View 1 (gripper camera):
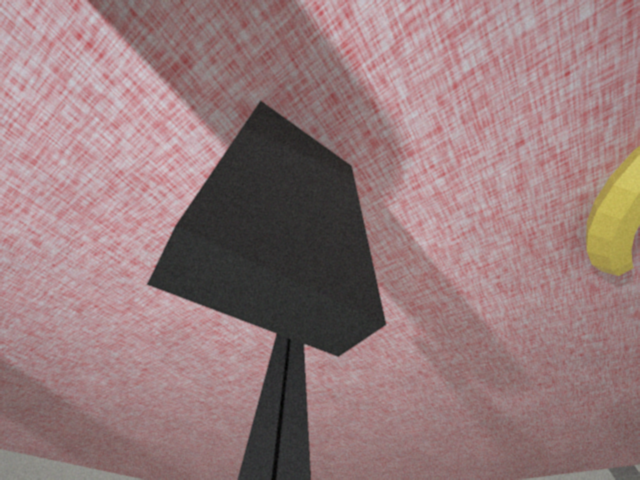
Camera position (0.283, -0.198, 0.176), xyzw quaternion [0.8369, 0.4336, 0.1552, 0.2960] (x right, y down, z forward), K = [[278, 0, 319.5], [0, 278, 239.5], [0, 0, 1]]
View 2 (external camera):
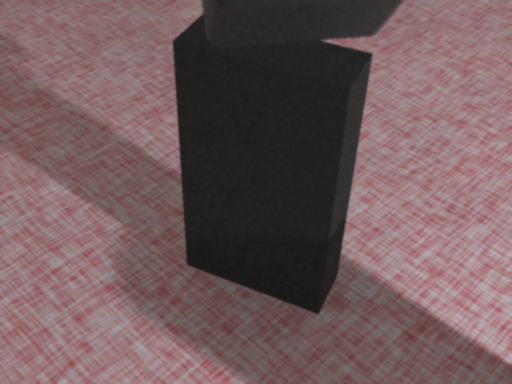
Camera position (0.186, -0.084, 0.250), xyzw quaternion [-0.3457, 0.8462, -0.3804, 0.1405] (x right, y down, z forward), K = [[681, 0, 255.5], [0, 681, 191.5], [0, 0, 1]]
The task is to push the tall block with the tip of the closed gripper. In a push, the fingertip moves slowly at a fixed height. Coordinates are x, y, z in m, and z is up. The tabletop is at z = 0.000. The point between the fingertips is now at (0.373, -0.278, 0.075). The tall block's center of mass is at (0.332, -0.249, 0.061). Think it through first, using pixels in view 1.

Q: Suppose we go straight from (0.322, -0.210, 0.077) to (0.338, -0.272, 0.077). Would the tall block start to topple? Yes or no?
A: Center of mass: (291, 200)
Path: (354, 149) to (258, 252)
The push is 0.077 m up, and the edge of the base is 0.013 m past the center of mass.
Tipping takes table friction over about 0.2, and most tables have more.
Answer: Yes
